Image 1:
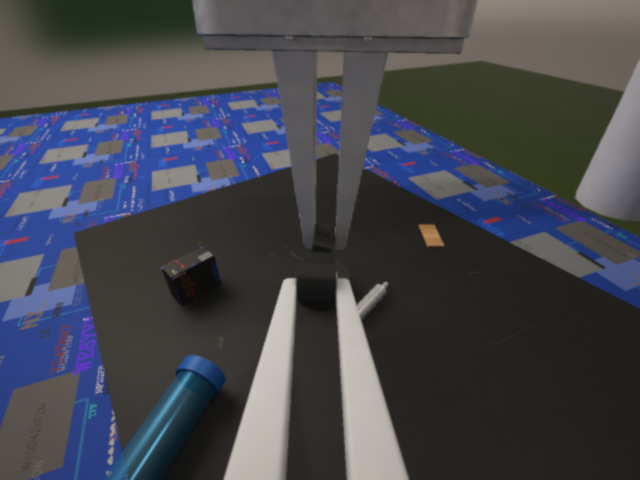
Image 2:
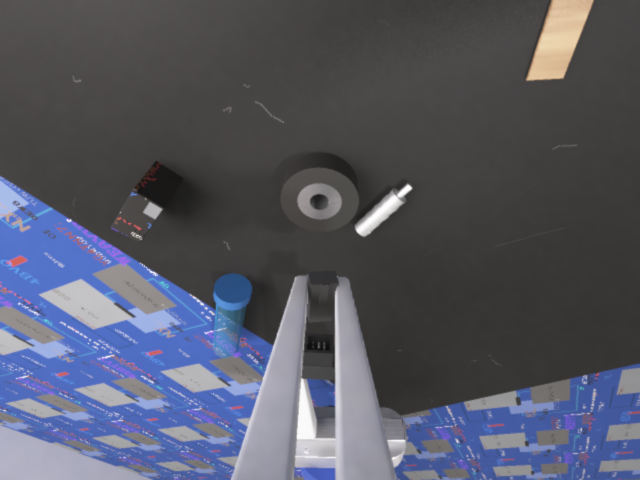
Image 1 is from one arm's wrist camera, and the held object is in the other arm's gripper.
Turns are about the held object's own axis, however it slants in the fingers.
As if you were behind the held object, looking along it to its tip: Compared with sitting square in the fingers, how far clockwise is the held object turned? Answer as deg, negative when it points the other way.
-11

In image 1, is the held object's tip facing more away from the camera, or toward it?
toward

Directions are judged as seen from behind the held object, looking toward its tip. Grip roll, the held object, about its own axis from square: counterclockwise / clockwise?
counterclockwise
